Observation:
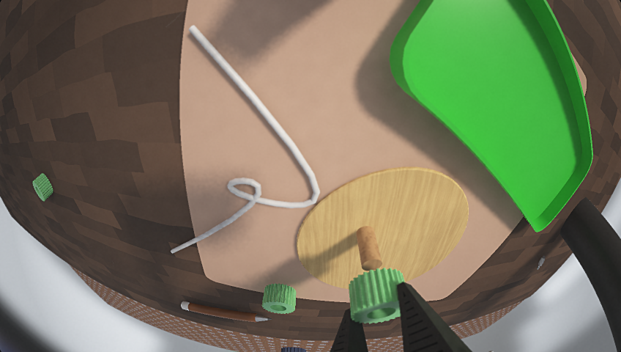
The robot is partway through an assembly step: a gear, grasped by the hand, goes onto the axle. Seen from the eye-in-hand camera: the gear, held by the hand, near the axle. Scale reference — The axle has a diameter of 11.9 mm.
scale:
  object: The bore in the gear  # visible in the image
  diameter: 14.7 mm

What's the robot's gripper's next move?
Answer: It's lined up and straight, so guide it straight on.
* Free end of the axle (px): (371, 265)
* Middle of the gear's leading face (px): (376, 282)
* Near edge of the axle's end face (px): (370, 259)
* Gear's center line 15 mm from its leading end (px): (380, 307)
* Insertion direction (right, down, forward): [0.02, -0.54, 0.84]
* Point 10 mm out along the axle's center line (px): (374, 280)
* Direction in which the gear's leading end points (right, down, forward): [0.02, -0.55, 0.84]
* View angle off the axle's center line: 57.7 degrees
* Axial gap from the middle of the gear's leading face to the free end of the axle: 11.4 mm
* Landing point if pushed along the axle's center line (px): (372, 265)
